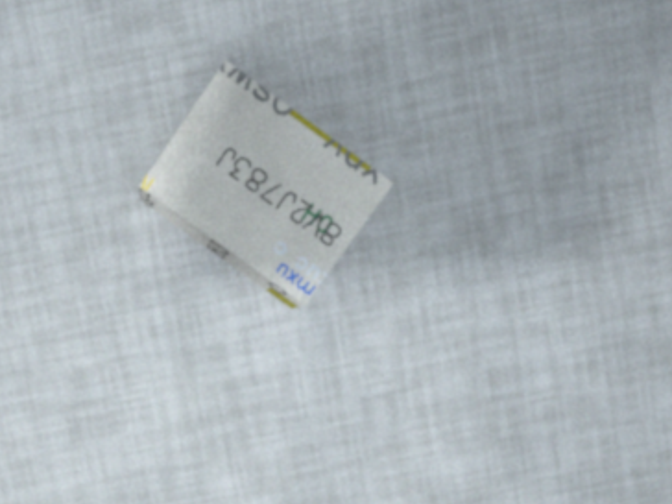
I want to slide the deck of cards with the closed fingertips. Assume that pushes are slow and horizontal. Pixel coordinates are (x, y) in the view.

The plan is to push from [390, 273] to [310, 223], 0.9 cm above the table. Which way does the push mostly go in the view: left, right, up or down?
left

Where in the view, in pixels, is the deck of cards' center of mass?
[260, 191]

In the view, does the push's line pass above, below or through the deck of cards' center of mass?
Through it

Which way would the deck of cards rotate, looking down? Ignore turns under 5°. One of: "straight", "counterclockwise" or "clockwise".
straight
